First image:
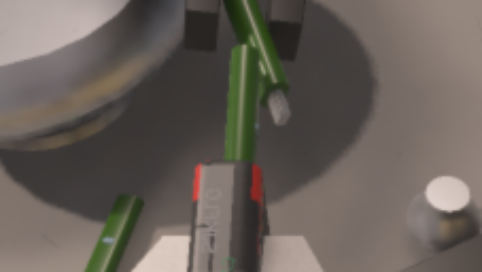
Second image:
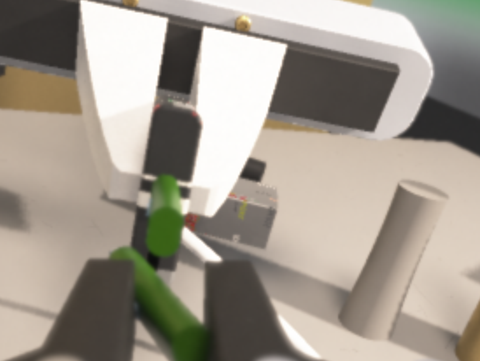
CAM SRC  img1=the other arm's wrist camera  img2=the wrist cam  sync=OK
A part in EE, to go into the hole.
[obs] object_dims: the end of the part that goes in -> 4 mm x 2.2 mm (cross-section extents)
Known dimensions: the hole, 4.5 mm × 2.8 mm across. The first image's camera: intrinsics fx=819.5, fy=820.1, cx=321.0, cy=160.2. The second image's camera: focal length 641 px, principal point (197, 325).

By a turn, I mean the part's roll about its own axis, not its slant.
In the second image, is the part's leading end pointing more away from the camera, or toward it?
Away
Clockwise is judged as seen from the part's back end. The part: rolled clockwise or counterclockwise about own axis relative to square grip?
Counterclockwise
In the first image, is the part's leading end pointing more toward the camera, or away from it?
Toward
